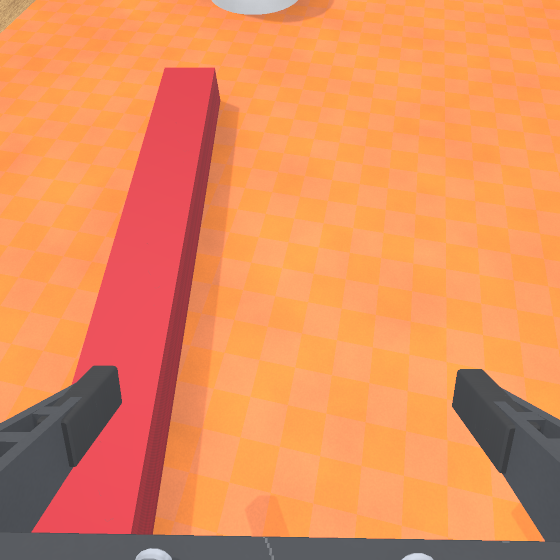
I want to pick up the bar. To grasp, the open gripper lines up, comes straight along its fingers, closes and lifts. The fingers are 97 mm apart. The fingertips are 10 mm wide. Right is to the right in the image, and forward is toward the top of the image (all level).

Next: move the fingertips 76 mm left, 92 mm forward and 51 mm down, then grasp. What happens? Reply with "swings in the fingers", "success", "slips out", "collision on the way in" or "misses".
success
